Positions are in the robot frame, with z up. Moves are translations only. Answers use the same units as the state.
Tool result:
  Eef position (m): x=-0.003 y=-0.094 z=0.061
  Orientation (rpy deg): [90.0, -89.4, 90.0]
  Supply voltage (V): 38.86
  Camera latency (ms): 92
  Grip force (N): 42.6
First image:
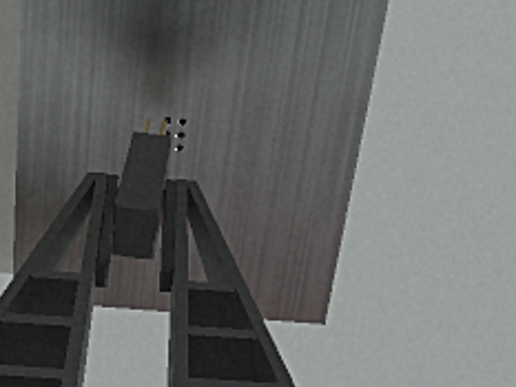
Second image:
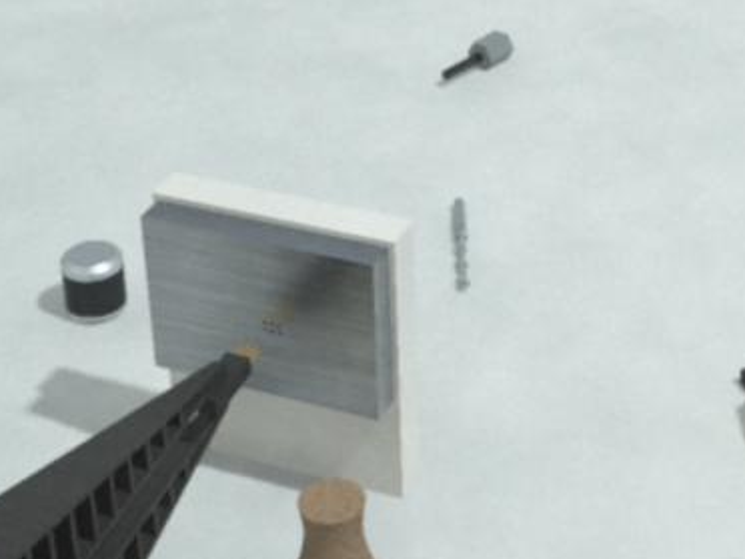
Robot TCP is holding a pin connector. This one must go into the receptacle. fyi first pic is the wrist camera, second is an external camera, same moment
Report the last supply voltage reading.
38.86 V

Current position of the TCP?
x=-0.003 y=-0.094 z=0.061
